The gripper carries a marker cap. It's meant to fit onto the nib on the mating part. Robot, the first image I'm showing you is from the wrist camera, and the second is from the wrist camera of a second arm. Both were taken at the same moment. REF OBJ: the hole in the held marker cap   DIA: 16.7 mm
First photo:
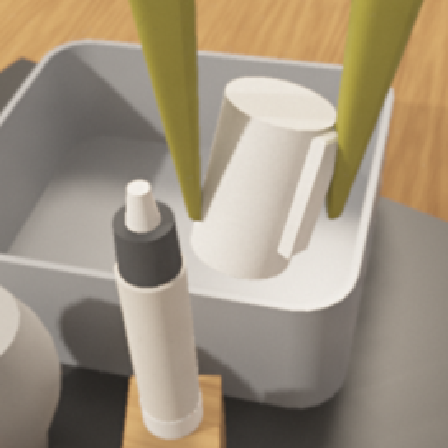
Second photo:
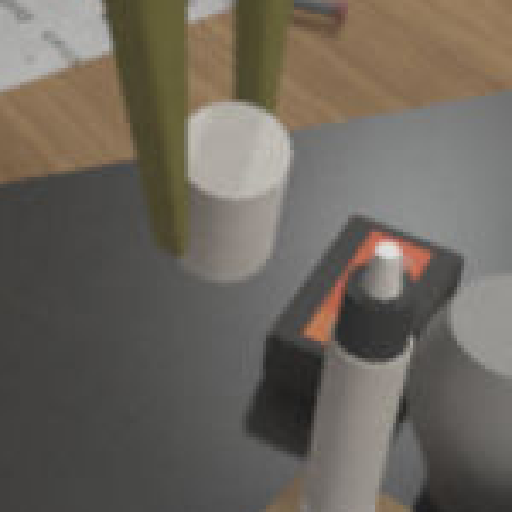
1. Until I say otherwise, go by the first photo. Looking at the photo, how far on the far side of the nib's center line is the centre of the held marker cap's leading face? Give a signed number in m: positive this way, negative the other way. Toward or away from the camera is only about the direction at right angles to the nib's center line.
-0.026
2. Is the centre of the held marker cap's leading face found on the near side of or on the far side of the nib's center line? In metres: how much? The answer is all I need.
0.026 m to the near side
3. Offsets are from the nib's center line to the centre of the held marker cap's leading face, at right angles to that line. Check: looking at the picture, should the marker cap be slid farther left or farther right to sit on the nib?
Farther left
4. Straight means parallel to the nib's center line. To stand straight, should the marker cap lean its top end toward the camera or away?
toward
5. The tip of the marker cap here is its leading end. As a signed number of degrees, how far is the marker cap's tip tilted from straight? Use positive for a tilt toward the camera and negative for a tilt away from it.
+10°
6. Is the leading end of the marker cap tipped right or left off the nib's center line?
left
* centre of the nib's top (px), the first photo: (138, 188)
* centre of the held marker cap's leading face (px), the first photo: (240, 249)
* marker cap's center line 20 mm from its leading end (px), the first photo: (266, 156)
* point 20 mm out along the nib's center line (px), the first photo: (126, 110)
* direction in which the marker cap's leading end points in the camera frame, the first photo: [-0.21, 0.80, 0.57]
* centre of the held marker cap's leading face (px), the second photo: (221, 237)
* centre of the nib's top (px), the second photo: (388, 250)
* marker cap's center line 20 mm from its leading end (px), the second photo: (229, 181)
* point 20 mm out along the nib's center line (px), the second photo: (404, 170)
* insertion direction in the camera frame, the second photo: [-0.04, 0.75, 0.66]
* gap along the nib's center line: 0.005 m
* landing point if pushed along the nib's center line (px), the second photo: (220, 256)
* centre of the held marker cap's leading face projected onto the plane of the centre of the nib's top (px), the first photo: (241, 267)
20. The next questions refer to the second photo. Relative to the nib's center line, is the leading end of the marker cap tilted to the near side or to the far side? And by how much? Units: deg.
18 degrees to the far side
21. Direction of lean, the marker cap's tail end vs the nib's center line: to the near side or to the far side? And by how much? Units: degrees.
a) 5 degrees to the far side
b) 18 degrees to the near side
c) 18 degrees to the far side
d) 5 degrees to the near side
b
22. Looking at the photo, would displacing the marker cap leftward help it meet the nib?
No
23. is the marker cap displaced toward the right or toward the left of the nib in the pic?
toward the left
